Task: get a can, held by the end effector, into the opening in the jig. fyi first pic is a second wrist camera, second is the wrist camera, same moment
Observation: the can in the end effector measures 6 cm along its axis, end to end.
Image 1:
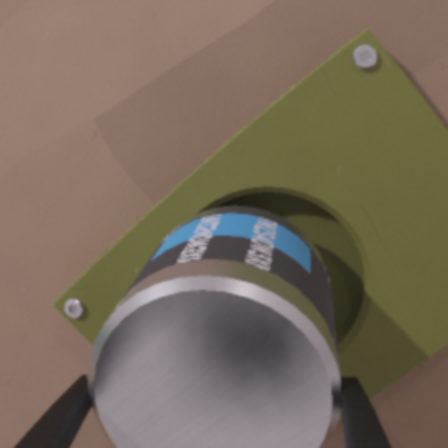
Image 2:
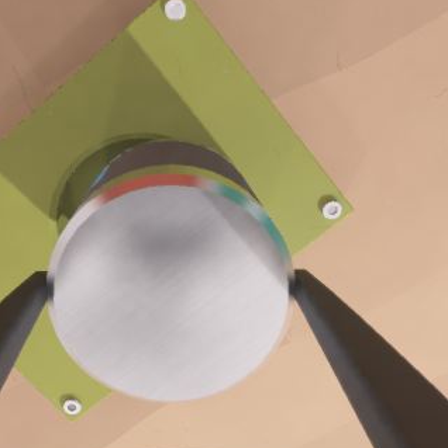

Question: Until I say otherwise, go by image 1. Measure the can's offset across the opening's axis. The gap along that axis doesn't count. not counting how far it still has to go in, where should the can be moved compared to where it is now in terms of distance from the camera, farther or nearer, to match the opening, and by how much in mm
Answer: nearer, 3.6 mm

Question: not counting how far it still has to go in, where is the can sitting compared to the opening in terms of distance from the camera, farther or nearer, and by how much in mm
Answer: farther, 3.6 mm

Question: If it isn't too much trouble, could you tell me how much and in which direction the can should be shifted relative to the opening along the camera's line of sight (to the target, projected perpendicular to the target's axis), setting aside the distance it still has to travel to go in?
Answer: 3.6 mm toward the camera

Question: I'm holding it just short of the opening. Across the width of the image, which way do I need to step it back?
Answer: To the right.
